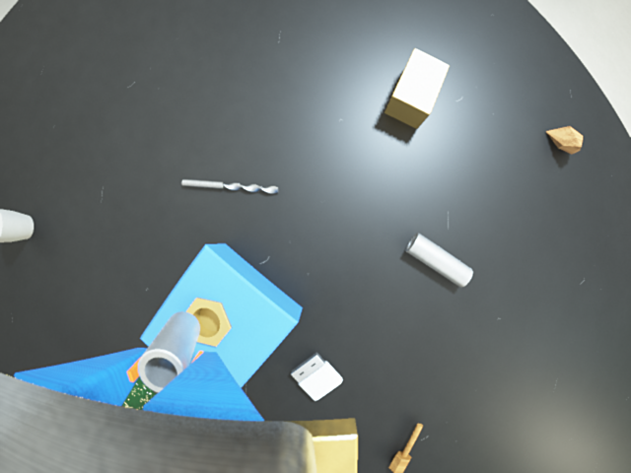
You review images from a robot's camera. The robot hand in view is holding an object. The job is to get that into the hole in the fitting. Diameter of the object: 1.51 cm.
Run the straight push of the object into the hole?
Not yet. Swing the object's rear end 15 degrees left, pivoting on its tip. Move the object 7 mm left and 10 mm down in the image. Then guide it straight in.
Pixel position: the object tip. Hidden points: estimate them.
(183, 327)
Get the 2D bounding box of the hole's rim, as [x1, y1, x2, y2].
[191, 307, 220, 337]
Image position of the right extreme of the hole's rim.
(220, 323)
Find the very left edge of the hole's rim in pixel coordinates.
(191, 321)
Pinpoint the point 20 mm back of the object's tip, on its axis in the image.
(176, 342)
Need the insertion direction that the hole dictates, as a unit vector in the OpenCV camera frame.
[0.02, 0.01, 1.00]
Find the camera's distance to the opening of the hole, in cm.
19.4 cm
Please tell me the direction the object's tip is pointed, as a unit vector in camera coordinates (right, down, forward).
[-0.25, -0.01, 0.97]
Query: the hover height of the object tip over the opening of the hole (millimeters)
46 mm
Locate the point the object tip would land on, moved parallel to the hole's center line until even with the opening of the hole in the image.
(215, 307)
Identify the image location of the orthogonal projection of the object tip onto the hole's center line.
(171, 346)
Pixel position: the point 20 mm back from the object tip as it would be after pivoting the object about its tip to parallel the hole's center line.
(163, 340)
